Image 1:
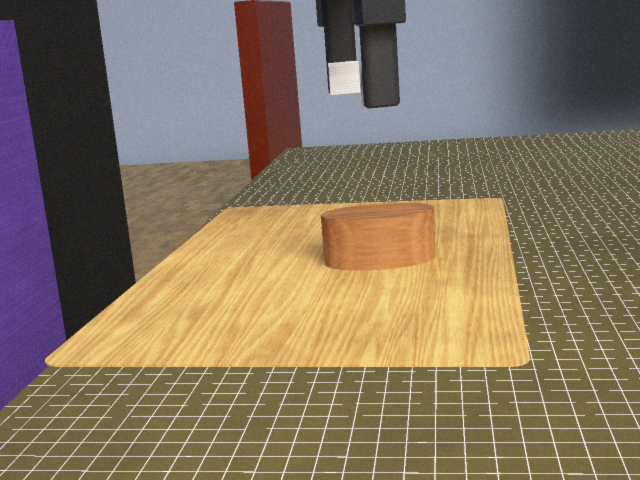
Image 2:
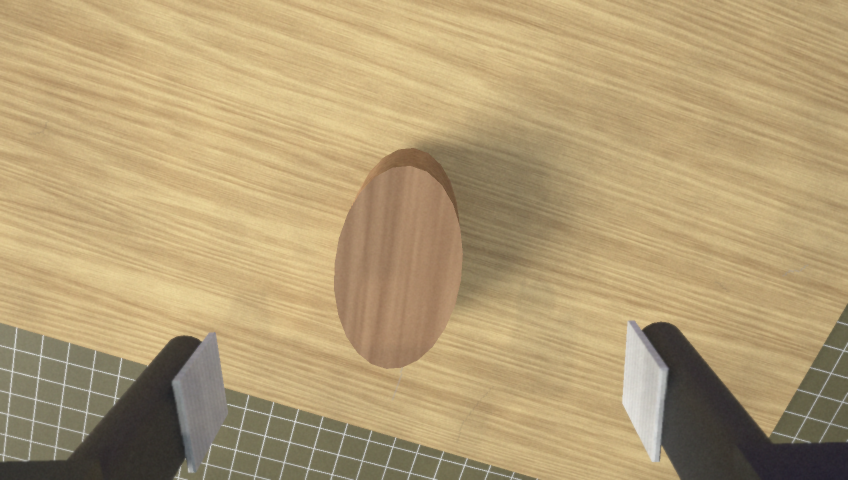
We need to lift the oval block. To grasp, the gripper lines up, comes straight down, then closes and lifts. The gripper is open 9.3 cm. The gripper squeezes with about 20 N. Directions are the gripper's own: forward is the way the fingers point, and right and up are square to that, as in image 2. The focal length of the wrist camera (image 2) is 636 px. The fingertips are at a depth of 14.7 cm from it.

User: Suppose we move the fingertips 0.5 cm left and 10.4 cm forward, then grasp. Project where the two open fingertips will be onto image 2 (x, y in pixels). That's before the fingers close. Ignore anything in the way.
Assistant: (294, 238) and (533, 230)

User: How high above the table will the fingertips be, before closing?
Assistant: 0.3 cm

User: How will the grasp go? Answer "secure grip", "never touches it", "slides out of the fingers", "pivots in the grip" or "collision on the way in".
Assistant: secure grip

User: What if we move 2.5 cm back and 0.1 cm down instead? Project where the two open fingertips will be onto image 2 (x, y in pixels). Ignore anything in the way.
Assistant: (182, 443) and (661, 431)

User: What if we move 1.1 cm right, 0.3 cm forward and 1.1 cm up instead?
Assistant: (268, 324) and (672, 313)

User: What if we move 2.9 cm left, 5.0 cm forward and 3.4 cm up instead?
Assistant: (163, 184) and (481, 173)

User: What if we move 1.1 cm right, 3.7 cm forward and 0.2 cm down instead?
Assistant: (303, 311) and (627, 302)

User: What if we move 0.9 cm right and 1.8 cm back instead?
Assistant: (237, 417) and (695, 406)

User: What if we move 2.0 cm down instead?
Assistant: (234, 447) and (619, 438)

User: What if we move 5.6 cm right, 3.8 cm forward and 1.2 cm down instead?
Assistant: (459, 338) and (781, 329)

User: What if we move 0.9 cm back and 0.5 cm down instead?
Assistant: (214, 412) and (636, 401)
